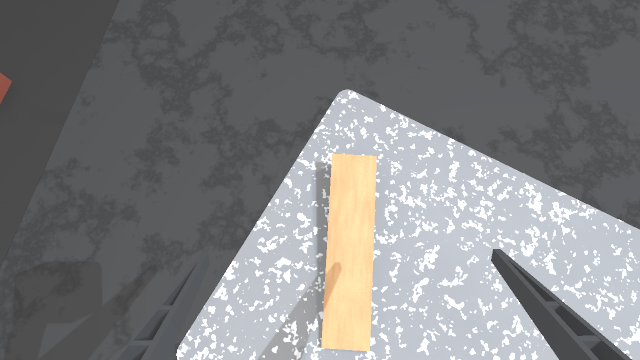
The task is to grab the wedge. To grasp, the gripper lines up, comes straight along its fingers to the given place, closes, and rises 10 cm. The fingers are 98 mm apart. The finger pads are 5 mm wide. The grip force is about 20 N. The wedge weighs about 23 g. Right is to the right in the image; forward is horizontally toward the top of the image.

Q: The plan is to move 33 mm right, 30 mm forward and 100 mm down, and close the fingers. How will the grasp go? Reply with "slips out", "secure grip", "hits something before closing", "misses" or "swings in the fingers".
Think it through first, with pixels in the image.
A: Open fingertips: [312, 228] and [469, 227]
Their height above the table: 8 mm
Way in: clear.
The fingers overlap it by 8 mm from their tips.
Width at the pads: 28 mm
Once gripped, the pads press on it about 5° from head-on.
Weight: about 23 g
Center of mass: [350, 226]
The pads can hold that.
Answer: secure grip

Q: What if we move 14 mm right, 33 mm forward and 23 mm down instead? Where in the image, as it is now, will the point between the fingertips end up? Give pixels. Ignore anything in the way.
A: [376, 186]

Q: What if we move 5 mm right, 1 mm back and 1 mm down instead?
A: [366, 260]

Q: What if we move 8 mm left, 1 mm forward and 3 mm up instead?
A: [328, 253]

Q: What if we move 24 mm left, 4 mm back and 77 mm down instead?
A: [296, 282]
